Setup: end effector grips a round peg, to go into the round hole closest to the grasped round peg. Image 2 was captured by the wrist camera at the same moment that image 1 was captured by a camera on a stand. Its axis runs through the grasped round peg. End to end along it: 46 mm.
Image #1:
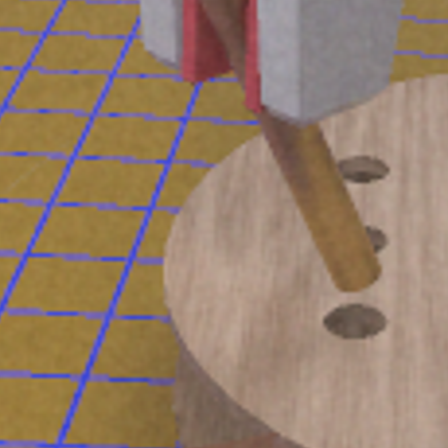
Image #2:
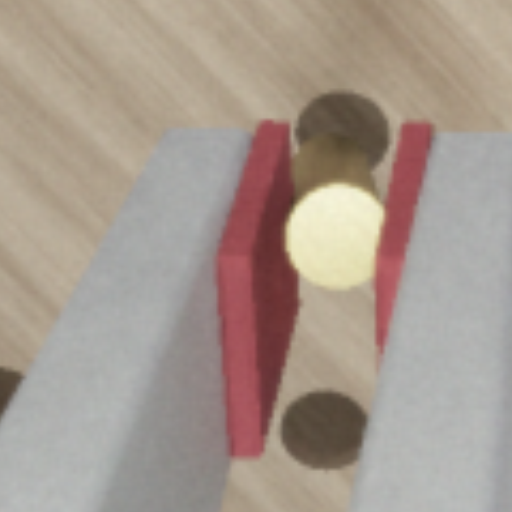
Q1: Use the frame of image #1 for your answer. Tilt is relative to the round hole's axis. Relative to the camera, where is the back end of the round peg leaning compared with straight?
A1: Toward the camera
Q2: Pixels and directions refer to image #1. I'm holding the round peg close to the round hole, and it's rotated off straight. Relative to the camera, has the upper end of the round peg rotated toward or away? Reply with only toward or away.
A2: toward
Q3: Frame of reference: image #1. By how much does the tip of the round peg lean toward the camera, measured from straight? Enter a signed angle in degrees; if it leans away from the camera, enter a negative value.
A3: -10.4°
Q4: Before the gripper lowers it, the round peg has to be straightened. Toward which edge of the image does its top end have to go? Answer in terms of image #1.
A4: Right
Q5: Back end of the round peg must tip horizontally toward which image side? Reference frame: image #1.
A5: Right
